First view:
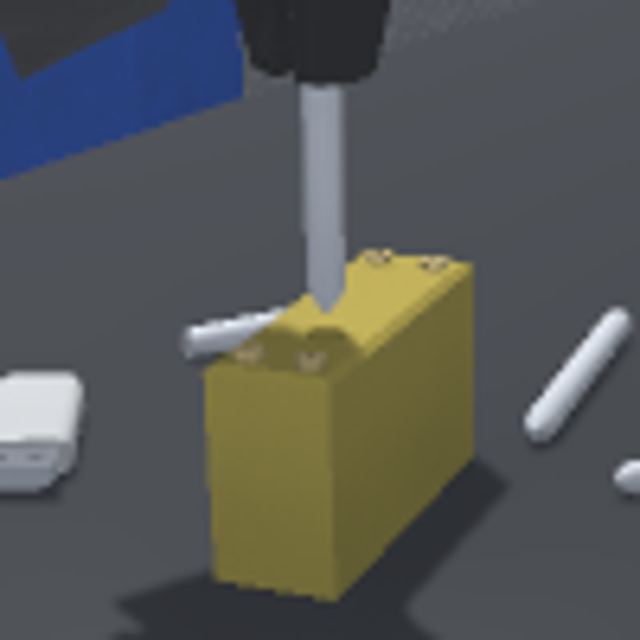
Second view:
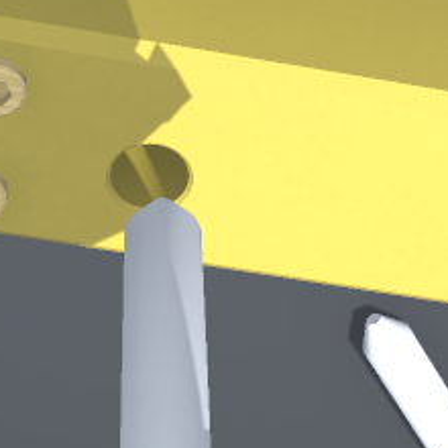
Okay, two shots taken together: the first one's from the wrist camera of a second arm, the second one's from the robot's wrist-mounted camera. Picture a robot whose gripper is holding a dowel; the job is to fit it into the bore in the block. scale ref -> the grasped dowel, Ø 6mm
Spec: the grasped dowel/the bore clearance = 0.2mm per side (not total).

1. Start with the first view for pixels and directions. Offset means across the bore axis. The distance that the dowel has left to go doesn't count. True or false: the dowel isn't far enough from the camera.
False
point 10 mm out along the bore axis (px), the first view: (323, 273)
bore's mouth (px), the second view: (149, 179)
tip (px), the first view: (326, 310)
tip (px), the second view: (162, 206)
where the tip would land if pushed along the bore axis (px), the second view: (162, 180)
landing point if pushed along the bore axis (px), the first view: (327, 331)
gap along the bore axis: 3.6 mm
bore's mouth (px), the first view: (325, 333)
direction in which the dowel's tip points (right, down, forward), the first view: [-0.01, 0.94, 0.33]
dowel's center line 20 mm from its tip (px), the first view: (323, 188)
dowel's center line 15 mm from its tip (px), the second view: (164, 331)
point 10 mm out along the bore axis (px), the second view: (149, 255)
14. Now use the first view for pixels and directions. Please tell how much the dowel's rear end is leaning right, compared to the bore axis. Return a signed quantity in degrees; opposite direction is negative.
0
